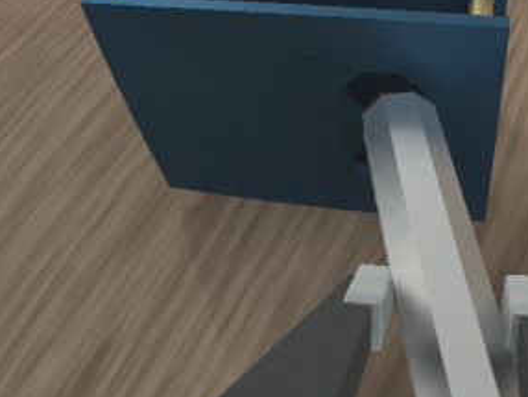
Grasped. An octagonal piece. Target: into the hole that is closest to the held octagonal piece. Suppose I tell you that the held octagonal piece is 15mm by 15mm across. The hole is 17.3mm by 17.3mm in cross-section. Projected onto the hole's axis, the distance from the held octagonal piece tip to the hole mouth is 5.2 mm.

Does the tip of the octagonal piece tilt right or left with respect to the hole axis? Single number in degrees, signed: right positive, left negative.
-15
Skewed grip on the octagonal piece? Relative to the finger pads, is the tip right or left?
left
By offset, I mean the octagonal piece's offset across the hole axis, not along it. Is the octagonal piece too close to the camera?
Yes.
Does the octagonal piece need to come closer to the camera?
No.
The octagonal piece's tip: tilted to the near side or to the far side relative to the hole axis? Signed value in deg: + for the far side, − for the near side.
10
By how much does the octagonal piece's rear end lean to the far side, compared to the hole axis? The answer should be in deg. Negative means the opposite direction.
-10
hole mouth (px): (384, 100)
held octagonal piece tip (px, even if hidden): (398, 119)
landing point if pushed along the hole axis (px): (401, 100)
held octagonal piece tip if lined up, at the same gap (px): (380, 118)
